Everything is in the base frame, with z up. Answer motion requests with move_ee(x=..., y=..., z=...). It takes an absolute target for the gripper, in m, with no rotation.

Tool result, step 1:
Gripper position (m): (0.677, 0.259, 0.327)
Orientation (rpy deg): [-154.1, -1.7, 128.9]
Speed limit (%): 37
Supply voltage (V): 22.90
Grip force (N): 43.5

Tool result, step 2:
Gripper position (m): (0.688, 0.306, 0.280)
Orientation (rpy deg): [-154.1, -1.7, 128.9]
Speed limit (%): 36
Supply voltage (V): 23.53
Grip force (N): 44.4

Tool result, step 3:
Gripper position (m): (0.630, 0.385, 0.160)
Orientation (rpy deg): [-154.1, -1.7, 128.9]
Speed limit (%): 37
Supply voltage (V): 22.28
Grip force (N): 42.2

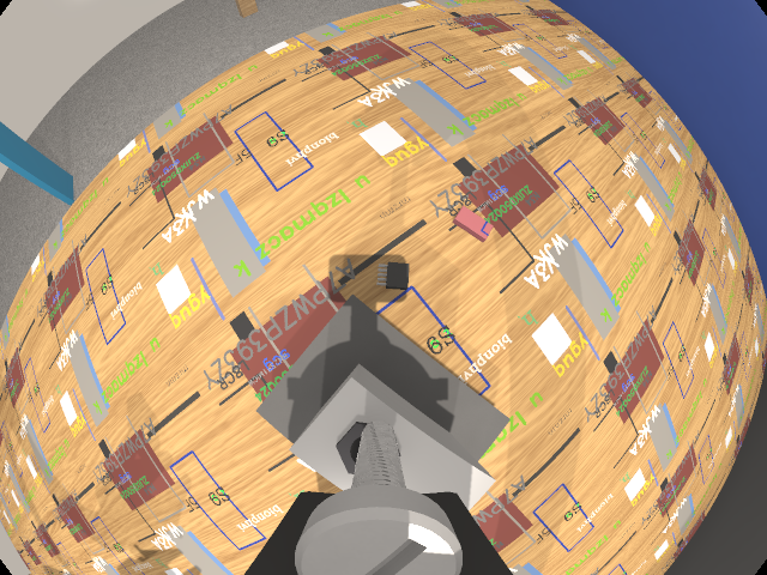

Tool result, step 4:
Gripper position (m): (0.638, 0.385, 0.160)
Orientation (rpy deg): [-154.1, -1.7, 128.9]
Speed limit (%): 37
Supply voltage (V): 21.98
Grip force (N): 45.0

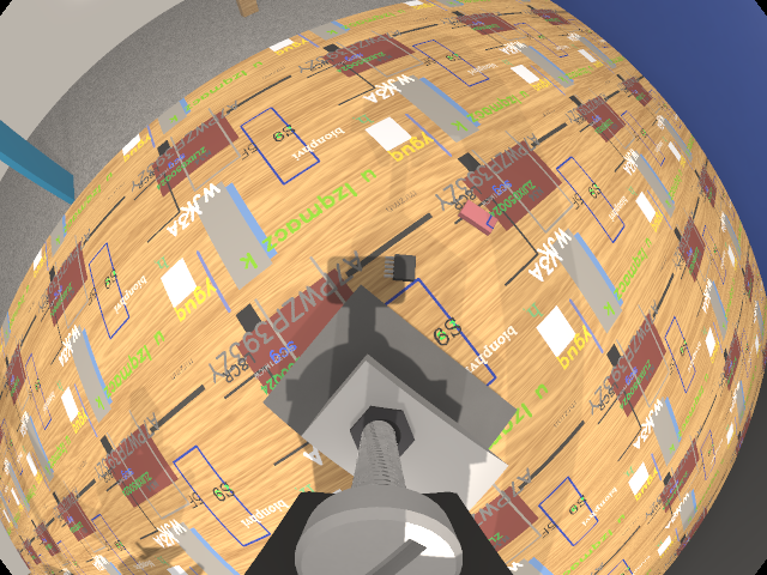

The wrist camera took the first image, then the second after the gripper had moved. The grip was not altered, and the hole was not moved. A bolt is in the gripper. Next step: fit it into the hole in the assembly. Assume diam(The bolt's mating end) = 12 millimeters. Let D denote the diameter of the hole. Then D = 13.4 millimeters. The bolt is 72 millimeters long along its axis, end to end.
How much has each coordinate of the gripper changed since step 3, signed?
(0.008, 0.000, 0.000)
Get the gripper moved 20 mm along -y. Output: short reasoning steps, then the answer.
Now at (0.638, 0.385, 0.160)
Move by (0.000, -0.020, 0.000)
x: 0.638 + 0.000 = 0.638
y: 0.385 - 0.020 = 0.365
z: 0.160 + 0.000 = 0.160
So: move_ee(x=0.638, y=0.365, z=0.160)
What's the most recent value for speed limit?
37%
